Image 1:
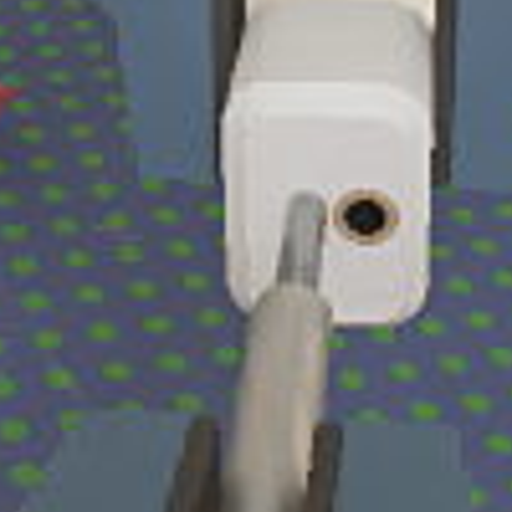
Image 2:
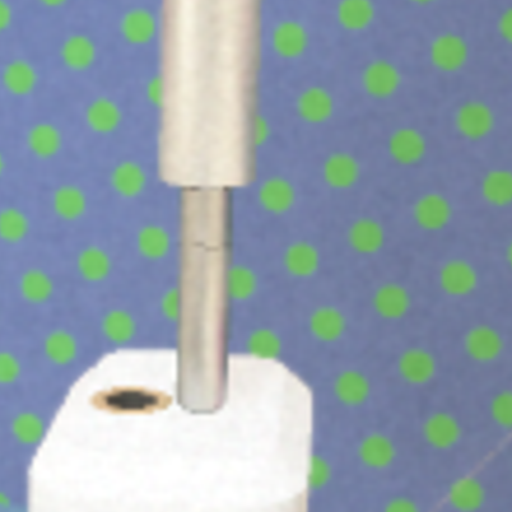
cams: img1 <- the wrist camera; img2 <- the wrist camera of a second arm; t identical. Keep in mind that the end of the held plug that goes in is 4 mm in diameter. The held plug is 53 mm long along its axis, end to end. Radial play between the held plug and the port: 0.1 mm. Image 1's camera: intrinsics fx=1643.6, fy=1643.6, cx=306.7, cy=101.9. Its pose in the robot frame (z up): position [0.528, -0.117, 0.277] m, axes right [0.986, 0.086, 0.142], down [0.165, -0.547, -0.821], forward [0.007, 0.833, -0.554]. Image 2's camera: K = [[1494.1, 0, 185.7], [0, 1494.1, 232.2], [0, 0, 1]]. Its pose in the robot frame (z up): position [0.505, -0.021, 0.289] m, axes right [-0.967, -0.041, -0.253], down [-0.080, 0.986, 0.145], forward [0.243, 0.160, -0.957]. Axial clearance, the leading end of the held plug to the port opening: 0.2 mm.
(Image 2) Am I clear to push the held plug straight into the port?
No. Move the held plug 5.4 mm to the left and 1.8 mm away from the viewer. Then guide it straight in.
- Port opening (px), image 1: (365, 217)
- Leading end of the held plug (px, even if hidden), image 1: (307, 205)
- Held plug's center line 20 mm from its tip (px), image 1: (290, 330)
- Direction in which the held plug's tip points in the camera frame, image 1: [0.08, -0.49, 0.87]
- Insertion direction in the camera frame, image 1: [0.08, -0.49, 0.87]
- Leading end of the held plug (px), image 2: (201, 408)
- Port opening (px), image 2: (130, 400)
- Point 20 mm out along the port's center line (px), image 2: (134, 147)
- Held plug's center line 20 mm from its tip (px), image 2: (207, 151)
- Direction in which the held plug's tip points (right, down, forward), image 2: [-0.02, 0.97, 0.23]
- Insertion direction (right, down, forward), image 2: [-0.02, 0.97, 0.23]
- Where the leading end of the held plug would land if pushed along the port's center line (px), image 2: (201, 410)
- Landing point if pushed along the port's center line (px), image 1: (308, 204)
